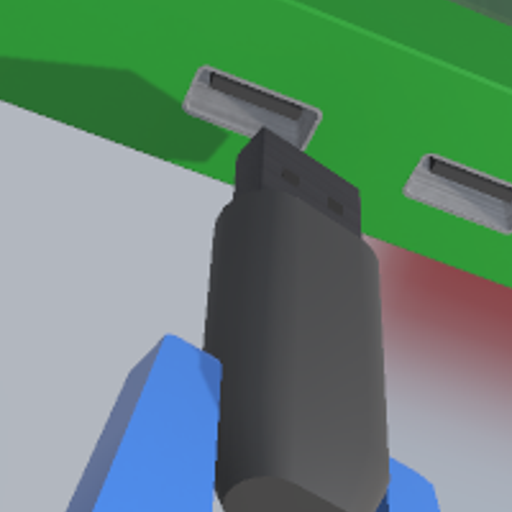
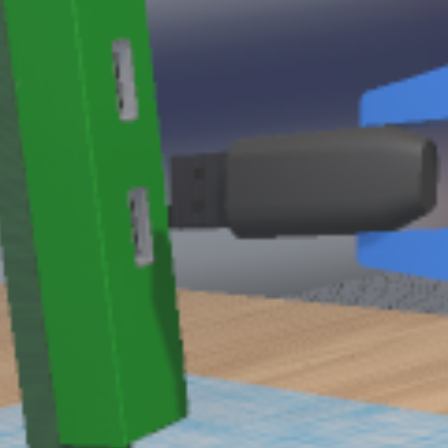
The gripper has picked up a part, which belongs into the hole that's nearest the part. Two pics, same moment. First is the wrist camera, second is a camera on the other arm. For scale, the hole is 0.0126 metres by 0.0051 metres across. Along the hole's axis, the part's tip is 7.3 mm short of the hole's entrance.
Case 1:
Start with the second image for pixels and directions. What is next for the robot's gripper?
Roll the part 14° counterclockwise, as seen from its back end. Shift the part 5.2 mm down in the image. Then guide it straight in.
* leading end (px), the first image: [298, 172]
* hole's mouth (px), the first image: [252, 110]
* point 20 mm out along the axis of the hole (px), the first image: [244, 232]
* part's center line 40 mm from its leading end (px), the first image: [293, 475]
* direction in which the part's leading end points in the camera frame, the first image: [0.05, -0.70, 0.71]
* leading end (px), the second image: [175, 193]
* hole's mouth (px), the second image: [141, 227]
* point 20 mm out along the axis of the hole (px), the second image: [244, 221]
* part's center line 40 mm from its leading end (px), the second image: [401, 178]
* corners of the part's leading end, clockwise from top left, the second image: [169, 155], [183, 159], [181, 230], [167, 228]
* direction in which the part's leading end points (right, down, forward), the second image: [-0.79, -0.04, 0.61]
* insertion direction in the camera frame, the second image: [-0.79, -0.04, 0.61]
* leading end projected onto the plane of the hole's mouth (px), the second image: [138, 196]
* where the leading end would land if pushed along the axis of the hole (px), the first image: [299, 130]
